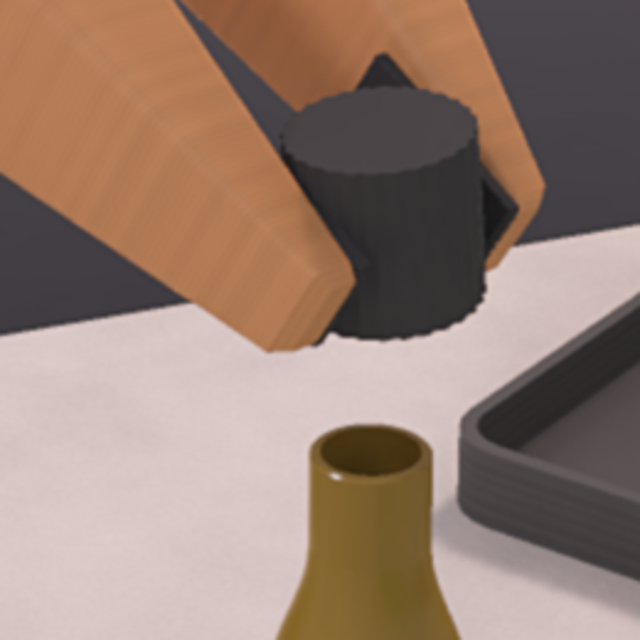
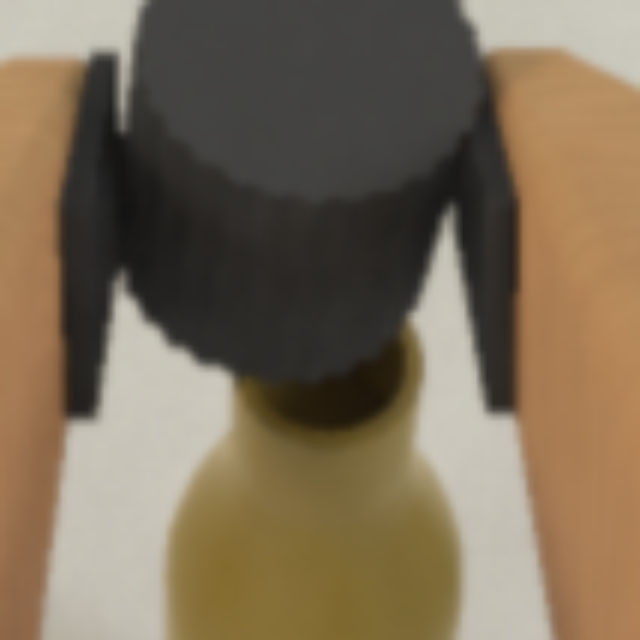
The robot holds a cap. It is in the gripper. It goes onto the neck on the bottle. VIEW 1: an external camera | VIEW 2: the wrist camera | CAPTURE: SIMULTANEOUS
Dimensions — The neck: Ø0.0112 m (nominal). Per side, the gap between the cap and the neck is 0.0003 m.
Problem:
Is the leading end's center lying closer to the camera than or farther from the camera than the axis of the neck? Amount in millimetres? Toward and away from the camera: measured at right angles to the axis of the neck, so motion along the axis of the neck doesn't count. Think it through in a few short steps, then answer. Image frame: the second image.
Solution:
The second image: leading end at [270, 236], neck at [327, 358]
The first image: leading end at [390, 293], neck at [370, 451]
Let g be the gap along the axis, d the offset away from the second image's camera, and s the offset to the right in the second image
s ≈ -3.4 mm
In the second image it looks 5.9 mm out along the axis: 0.51 g + 0.86 d + 0.02 s = 5.9
In the first image it looks 14.0 mm out along the axis: 0.88 g - 0.34 d - 0.33 s = 14.0
Solving: g = 14.1 mm, d = -1.4 mm
Answer: Closer, 1.4 mm

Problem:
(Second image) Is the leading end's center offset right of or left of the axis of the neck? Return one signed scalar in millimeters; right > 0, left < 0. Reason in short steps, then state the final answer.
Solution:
Leading end at [270, 236], neck at [327, 358]
Gap along the axis ≈ 14.0 mm
Pushed straight on, it lands at [266, 376]
Its miss has a component of 60.0 px left
Scale that way ≈ 17.46 px/mm
Offset = 60.0 / 17.46 = 3.4 mm
Answer: -3.4

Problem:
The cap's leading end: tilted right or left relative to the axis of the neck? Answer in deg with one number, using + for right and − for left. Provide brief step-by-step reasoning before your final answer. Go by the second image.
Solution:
Leading end at [270, 236]
10 mm back along its center line: [294, 125]
If it were straight, that would be at [274, 122]
The difference has a component of 20.0 px right
At about 19.96 px/mm, that's 20.0 / 19.96 = 1.0 mm
Its top leans asin(1.0 / 10) = 6° that way, so its leading end points left
Answer: -6

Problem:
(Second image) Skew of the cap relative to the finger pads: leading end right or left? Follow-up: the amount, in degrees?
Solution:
Left, 8°

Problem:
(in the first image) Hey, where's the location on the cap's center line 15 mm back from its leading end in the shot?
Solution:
[379, 141]

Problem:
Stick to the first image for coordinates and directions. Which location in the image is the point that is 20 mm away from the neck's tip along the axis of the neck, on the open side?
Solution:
[373, 247]

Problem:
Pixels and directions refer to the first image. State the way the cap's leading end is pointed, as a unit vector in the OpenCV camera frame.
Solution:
[0.09, 0.88, 0.47]

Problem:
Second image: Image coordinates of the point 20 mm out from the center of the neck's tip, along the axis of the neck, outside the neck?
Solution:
[340, 151]

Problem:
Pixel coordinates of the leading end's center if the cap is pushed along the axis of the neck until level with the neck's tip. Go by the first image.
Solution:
[387, 434]

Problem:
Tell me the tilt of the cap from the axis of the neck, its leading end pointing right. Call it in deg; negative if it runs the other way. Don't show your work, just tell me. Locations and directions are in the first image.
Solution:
4

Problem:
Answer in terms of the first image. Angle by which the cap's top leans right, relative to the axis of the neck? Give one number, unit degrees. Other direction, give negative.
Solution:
-4
